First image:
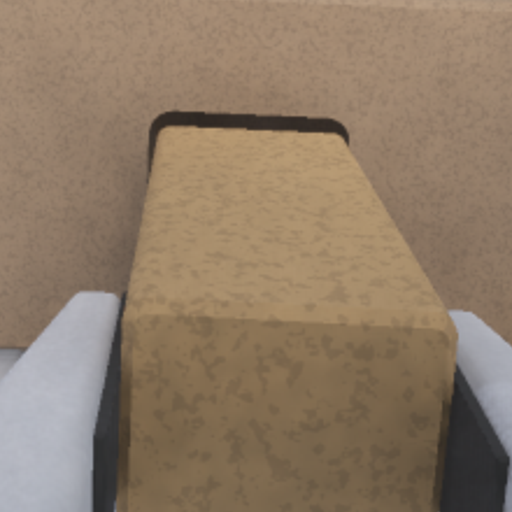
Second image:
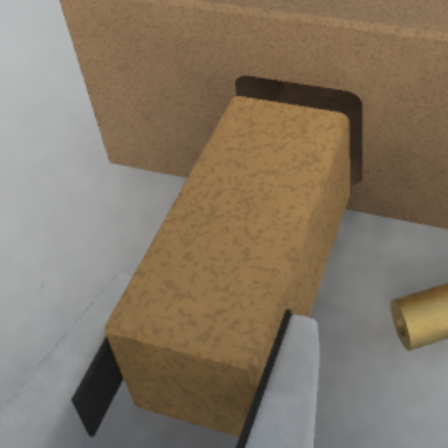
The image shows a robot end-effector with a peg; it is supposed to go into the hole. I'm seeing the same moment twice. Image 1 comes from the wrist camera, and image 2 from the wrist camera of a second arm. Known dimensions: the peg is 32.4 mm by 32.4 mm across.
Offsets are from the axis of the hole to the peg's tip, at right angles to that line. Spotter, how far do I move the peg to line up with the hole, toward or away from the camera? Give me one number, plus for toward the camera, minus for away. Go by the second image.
-0.7 mm
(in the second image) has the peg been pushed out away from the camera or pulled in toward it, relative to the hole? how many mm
pulled in toward the camera, 0.7 mm
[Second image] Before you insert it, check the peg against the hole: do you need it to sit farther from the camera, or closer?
Farther
